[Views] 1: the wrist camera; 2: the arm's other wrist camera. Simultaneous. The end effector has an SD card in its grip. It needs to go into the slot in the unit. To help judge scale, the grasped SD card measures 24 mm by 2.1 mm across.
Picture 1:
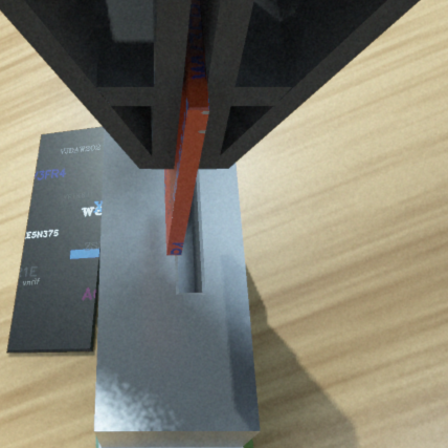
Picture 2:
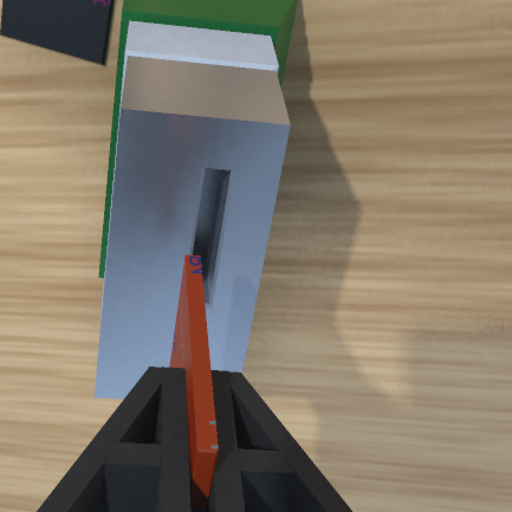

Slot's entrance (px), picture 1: (187, 223)
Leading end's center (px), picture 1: (171, 184)
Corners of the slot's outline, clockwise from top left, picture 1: (174, 161), (195, 161), (202, 291), (179, 291)
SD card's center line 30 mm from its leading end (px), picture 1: (191, 34)
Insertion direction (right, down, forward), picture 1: [0.00, 0.47, 0.88]
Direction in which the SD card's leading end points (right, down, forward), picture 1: [-0.02, 0.50, 0.87]
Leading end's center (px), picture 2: (182, 325)
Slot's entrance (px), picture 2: (207, 241)
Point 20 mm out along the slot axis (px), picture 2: (212, 331)
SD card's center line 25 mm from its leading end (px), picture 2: (190, 477)
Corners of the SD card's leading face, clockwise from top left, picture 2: (184, 253), (200, 254), (180, 390), (166, 389)
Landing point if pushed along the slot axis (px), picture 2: (181, 250)
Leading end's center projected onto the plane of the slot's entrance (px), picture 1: (166, 234)
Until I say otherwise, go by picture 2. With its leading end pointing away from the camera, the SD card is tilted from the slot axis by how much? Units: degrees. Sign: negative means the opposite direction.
+1.6
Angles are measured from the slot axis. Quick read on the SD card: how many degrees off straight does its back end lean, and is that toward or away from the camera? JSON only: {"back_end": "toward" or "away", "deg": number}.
{"back_end": "toward", "deg": 1.6}
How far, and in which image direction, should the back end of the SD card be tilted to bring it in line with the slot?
1.6° to the left
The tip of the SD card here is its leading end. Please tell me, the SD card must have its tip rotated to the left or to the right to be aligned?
To the right.
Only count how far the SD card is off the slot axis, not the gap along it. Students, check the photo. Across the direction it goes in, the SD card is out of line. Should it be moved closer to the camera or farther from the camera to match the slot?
Closer
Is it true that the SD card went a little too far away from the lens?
Yes
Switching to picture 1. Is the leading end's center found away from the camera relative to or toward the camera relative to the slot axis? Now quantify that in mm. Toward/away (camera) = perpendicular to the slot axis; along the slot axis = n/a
Toward, 2.7 mm
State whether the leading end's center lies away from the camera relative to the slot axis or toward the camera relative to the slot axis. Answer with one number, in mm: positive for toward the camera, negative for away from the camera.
+2.7
